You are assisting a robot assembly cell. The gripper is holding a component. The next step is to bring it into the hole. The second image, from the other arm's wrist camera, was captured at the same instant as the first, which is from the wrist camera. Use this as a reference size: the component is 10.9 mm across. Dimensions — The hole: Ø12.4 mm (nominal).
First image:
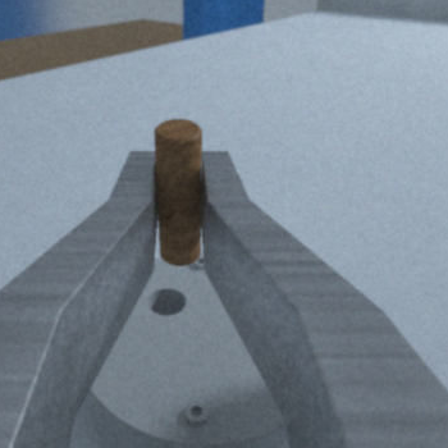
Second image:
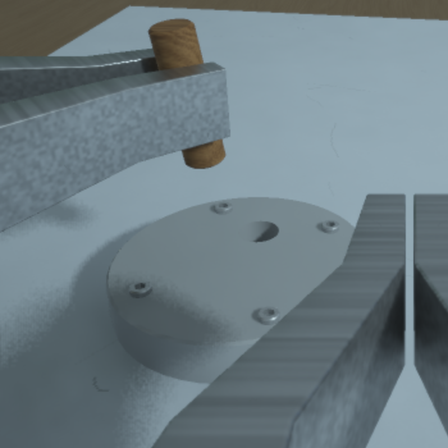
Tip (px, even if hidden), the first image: [180, 253]
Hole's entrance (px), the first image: [167, 301]
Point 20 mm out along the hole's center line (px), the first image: [166, 249]
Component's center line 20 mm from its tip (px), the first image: [179, 192]
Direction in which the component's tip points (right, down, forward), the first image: [0.01, 0.86, 0.50]
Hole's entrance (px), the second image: [258, 231]
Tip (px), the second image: [205, 160]
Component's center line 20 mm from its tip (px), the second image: [188, 92]
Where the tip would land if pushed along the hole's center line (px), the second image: [215, 255]
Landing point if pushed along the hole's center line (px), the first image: [180, 341]

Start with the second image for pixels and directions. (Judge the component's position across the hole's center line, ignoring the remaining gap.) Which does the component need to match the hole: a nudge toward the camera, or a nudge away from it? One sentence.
It needs a nudge away from the camera.

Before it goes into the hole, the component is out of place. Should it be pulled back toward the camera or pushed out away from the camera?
Pushed out

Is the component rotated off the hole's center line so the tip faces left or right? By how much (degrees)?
7° right

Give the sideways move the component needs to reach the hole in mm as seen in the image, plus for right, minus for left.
+13.0 mm

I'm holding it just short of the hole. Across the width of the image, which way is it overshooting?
To the left.

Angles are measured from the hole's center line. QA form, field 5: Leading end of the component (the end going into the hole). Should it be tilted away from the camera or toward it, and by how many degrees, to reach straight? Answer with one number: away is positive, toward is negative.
-3°

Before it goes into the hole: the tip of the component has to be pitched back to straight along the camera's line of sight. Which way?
Toward the lens

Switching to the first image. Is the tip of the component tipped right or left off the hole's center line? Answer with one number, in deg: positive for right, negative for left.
1
